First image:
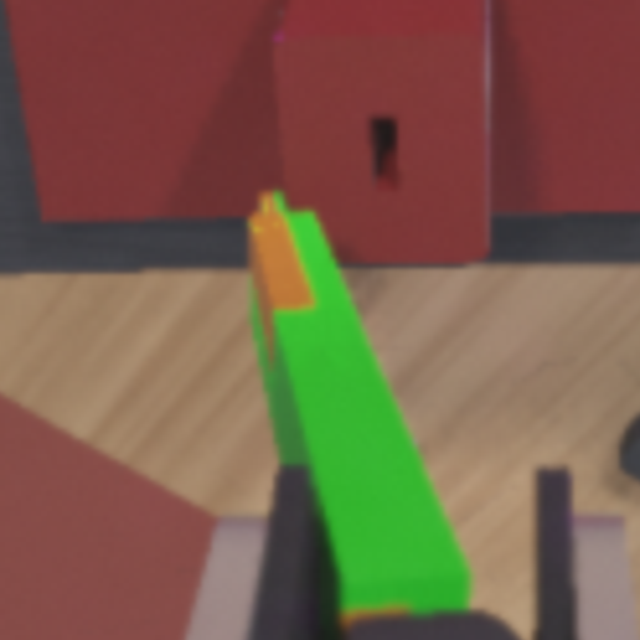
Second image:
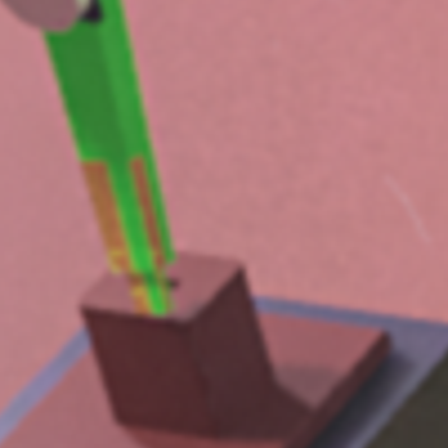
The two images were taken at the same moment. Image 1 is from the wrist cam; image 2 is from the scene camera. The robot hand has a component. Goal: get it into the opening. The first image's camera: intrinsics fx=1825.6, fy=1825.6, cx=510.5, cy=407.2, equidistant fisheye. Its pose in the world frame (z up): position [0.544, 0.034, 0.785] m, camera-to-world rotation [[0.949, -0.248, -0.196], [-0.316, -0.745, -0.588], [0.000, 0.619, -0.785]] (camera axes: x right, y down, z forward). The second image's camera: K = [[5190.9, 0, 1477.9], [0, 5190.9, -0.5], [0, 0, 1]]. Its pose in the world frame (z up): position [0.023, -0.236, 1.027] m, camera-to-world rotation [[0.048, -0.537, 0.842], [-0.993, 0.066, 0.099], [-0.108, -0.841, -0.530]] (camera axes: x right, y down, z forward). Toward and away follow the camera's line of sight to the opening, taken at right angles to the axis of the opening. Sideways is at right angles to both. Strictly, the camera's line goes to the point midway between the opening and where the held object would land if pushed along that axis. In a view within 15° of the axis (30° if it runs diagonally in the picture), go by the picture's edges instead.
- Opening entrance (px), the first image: (384, 153)
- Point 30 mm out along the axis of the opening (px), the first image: (349, 469)
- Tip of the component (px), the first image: (269, 229)
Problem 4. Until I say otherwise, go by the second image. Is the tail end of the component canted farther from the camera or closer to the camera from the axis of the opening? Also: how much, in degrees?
Farther, 16 degrees
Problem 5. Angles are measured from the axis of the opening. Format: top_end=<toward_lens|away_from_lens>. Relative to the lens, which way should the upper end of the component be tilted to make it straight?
top_end=toward_lens
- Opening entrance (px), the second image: (160, 282)
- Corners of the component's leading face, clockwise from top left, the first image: (259, 193), (279, 192), (279, 264), (259, 265)
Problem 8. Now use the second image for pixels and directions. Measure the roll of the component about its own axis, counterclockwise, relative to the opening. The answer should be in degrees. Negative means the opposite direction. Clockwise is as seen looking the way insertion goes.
-5
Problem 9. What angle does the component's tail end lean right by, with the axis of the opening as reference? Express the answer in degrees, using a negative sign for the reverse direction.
3
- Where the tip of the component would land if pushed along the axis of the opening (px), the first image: (271, 216)
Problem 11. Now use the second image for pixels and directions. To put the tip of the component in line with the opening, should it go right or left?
Right
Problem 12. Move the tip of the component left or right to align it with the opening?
Right
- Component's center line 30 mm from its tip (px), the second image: (95, 72)
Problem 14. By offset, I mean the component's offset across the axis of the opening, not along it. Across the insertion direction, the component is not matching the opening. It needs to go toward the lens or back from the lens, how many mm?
Back from the lens, 8 mm.
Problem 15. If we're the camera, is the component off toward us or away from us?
toward us
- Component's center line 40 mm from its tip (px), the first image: (378, 589)
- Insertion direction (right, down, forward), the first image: [0.00, -0.62, 0.79]
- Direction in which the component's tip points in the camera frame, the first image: [-0.23, -0.48, 0.85]
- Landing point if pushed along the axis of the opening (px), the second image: (158, 322)
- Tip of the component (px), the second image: (155, 312)
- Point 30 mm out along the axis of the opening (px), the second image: (97, 72)
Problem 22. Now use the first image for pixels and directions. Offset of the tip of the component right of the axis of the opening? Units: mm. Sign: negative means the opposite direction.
-6
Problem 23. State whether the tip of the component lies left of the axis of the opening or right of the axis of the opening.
Left
